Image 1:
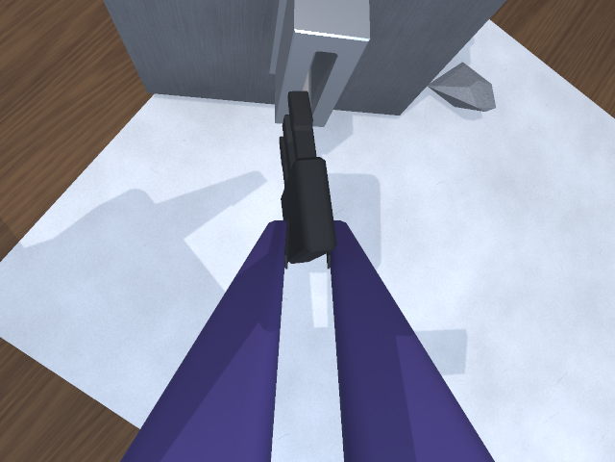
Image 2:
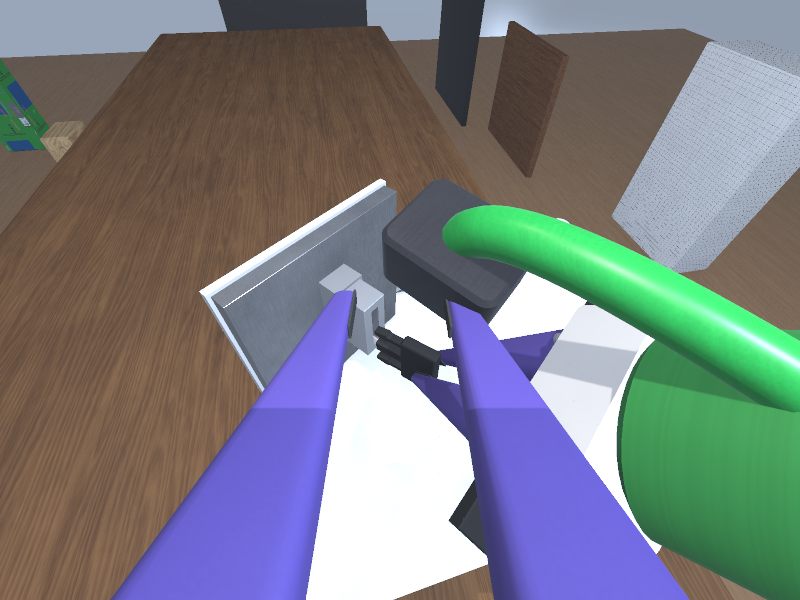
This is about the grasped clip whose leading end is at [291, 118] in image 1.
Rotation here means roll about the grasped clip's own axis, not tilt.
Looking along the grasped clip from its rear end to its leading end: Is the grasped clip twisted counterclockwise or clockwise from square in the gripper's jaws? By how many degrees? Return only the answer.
Clockwise, 9 degrees
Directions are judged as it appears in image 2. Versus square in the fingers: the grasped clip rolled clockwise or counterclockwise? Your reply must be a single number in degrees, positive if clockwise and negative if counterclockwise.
9
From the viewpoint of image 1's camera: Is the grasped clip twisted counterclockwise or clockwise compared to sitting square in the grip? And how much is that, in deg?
Clockwise, 9 degrees
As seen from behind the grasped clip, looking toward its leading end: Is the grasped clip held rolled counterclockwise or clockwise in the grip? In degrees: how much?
Clockwise, 9 degrees
